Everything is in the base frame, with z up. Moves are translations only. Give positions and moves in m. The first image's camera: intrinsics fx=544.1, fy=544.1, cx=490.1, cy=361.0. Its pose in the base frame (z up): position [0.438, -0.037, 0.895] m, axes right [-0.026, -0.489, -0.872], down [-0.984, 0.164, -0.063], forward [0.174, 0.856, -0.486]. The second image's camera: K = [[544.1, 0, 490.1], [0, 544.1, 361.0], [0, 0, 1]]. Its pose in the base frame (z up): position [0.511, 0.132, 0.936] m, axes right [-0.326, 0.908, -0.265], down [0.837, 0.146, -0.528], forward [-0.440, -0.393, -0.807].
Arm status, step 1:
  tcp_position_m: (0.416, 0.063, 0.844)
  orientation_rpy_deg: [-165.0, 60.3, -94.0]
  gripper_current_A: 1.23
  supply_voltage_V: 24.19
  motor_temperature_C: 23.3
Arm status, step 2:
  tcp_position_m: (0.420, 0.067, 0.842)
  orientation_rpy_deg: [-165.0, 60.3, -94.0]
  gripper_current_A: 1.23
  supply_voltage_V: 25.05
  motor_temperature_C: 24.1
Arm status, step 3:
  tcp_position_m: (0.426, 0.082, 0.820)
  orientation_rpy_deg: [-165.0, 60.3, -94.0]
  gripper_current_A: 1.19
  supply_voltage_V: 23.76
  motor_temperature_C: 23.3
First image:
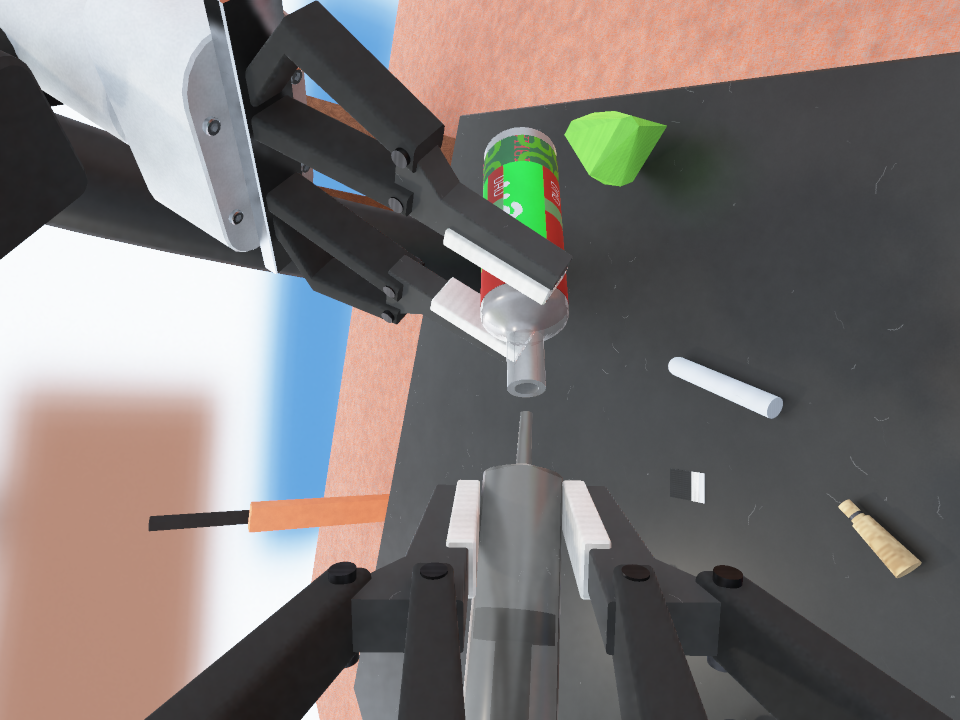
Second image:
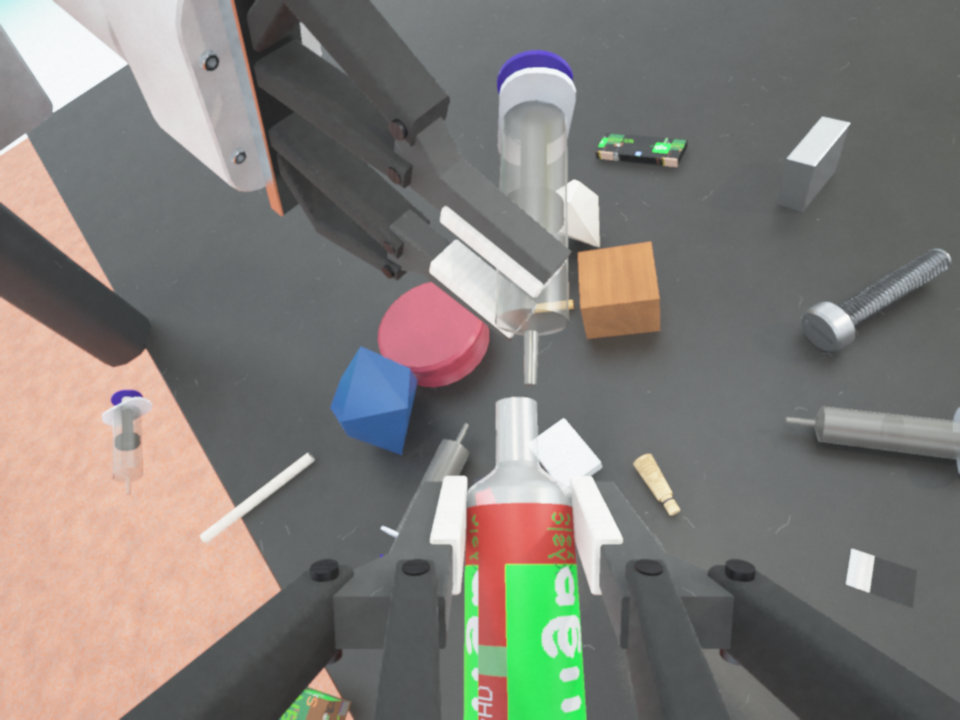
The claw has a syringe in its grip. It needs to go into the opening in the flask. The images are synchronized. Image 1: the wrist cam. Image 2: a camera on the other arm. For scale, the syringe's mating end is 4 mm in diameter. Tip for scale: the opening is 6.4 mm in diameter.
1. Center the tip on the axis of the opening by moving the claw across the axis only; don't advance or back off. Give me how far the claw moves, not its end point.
(0.001, -0.003, 0.002)
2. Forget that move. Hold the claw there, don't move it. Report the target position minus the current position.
(0.000, 0.000, 0.000)
